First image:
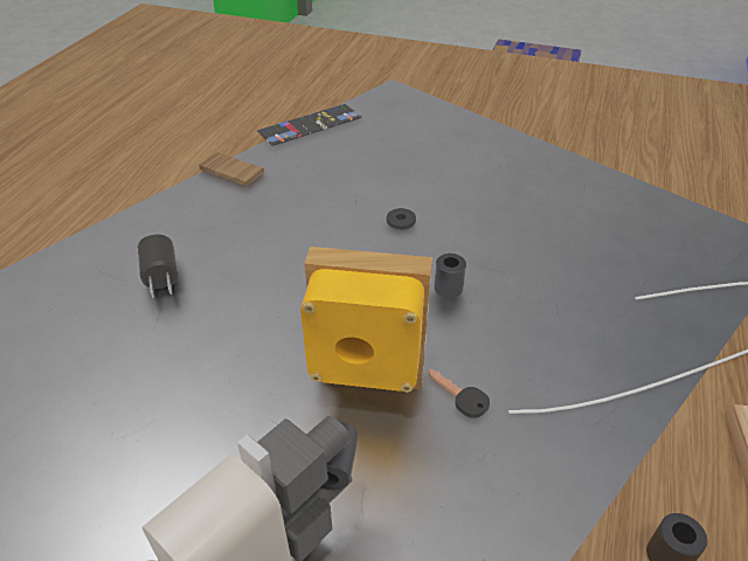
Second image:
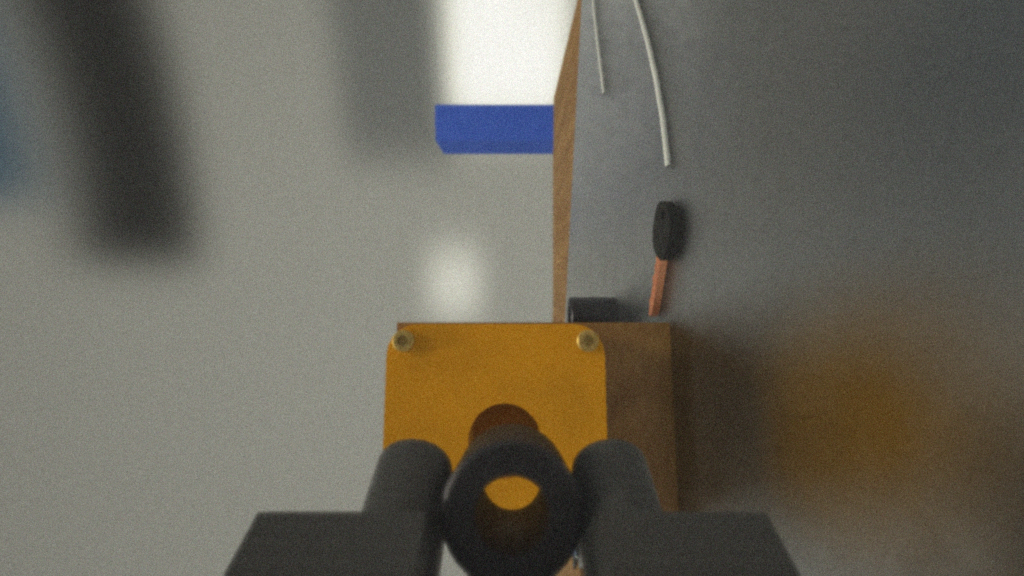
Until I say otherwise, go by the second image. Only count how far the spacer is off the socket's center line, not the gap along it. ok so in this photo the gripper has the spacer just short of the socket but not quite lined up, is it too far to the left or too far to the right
too far to the right
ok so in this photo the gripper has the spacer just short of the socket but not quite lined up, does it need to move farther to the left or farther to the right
farther to the left
